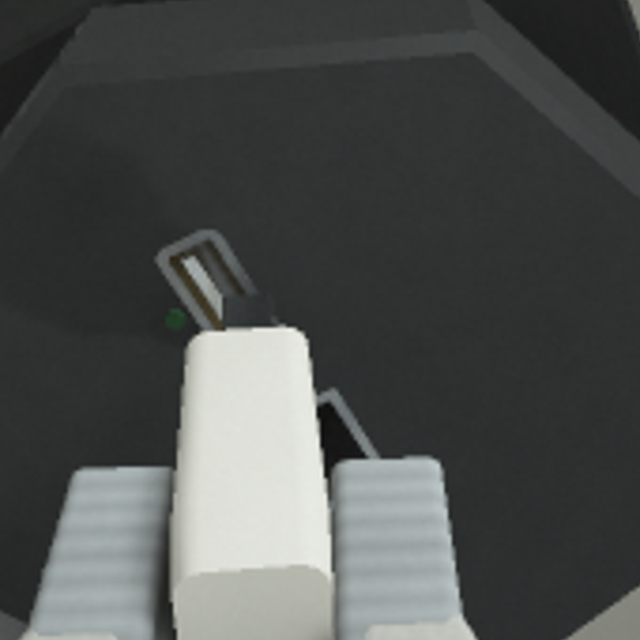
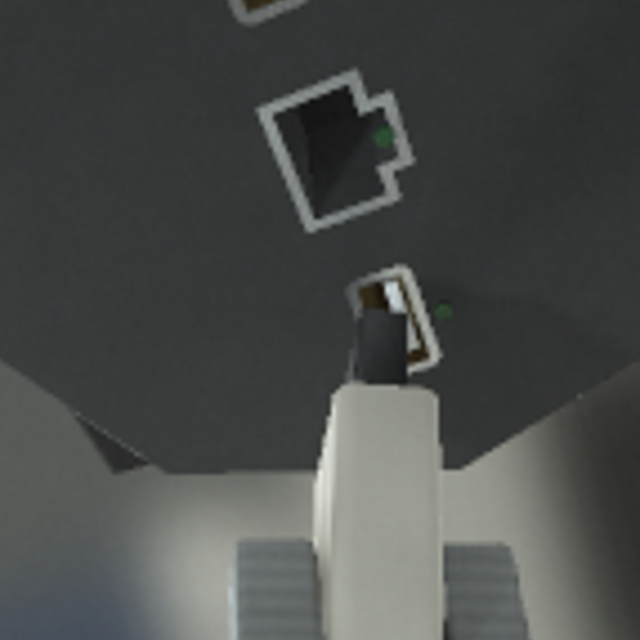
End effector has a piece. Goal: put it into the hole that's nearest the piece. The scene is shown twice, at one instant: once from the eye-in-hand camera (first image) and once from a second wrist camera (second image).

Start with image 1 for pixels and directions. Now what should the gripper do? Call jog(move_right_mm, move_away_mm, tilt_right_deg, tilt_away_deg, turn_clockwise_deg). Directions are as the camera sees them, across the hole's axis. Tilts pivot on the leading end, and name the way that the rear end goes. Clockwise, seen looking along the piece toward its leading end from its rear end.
jog(-3.5, -1.4, -3, 7, -25)
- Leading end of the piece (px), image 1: (251, 352)
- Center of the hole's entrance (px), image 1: (221, 297)
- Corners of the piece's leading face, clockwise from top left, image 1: (221, 295), (271, 292), (279, 406), (232, 409)
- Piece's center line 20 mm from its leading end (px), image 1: (254, 474)
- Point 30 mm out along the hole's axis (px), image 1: (190, 508)
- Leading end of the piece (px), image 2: (374, 350)
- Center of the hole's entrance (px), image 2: (394, 324)
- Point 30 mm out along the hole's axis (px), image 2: (426, 535)
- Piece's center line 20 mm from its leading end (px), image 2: (374, 507)
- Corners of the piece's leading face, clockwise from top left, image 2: (361, 306), (406, 309), (386, 392), (343, 388)
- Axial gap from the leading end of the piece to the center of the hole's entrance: 6.7 mm
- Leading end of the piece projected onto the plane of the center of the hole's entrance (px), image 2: (368, 308)
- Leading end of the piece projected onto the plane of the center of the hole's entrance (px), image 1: (255, 314)
